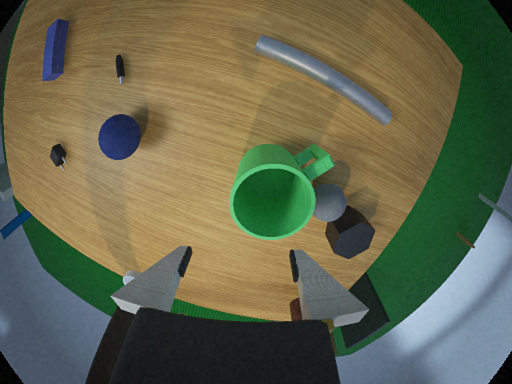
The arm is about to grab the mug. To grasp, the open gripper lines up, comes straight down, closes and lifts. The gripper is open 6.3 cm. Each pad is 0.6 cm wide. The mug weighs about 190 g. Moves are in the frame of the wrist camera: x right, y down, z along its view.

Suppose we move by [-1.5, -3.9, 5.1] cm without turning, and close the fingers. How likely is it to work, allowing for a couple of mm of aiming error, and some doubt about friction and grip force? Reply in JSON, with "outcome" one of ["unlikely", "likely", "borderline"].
{"outcome": "likely"}
